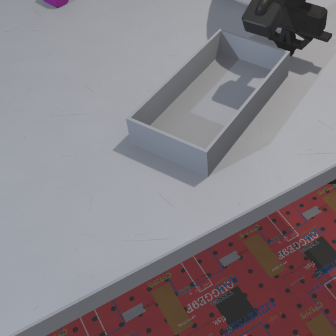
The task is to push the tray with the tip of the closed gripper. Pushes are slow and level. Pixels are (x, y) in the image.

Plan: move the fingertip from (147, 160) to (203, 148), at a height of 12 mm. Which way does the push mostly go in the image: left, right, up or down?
right

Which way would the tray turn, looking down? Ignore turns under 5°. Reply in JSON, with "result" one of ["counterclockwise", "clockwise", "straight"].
{"result": "counterclockwise"}
